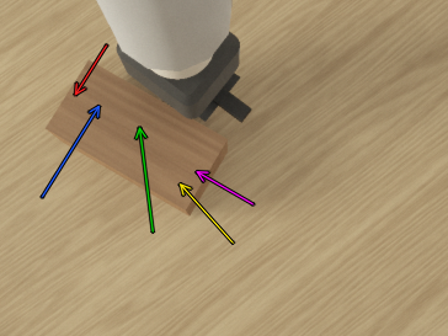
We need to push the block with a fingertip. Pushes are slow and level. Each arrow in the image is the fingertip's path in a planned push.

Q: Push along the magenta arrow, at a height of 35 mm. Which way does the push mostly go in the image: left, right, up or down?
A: left

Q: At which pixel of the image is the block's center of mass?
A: (140, 140)

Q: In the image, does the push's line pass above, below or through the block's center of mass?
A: Through it

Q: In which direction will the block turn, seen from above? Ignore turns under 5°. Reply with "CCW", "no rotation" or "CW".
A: no rotation
